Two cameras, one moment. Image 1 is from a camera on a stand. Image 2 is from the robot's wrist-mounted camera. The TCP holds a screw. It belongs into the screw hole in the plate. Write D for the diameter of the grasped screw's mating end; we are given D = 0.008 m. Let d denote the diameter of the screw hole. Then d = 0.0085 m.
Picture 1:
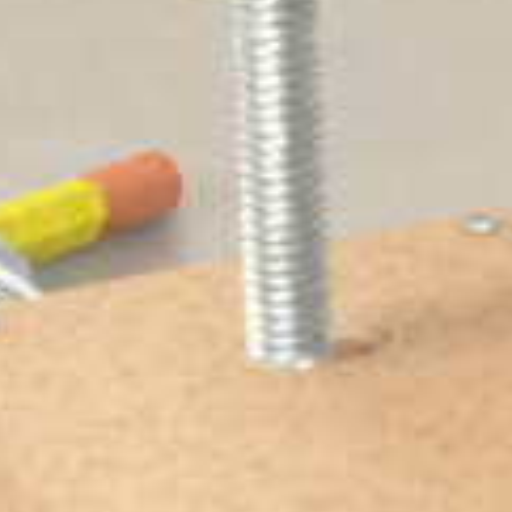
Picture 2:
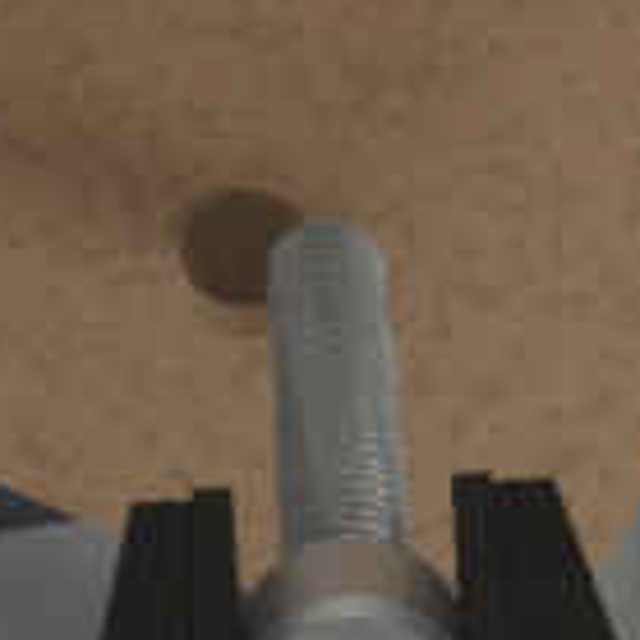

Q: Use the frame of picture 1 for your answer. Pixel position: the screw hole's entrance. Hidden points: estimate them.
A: (329, 337)
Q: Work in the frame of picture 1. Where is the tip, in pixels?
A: (290, 354)
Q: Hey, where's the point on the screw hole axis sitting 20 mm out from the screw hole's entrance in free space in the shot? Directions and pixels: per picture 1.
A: (324, 131)
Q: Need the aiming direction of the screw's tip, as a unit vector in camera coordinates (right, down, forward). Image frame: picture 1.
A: [0.02, 0.94, 0.33]
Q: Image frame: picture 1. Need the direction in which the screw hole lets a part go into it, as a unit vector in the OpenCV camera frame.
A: [0.00, 0.96, 0.27]
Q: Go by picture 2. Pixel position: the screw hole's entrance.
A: (238, 263)
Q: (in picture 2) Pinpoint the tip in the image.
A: (325, 266)
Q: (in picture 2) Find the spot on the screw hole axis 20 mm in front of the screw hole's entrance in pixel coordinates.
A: (224, 416)
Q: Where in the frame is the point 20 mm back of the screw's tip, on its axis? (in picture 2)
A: (335, 414)
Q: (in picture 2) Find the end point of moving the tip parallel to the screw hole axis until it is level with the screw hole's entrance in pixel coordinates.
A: (325, 263)
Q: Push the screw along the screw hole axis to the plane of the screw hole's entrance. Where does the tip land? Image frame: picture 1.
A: (291, 357)
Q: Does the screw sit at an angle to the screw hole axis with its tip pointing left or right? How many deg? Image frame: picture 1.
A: 1 deg right
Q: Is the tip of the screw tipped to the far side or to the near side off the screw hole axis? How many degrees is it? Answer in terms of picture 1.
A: 3 deg to the far side
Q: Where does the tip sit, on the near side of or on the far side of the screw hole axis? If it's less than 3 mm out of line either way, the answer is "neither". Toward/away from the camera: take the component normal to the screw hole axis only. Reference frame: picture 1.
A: Near side
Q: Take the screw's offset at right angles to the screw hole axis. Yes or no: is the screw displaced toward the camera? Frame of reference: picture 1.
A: Yes
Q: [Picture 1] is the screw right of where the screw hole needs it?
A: no
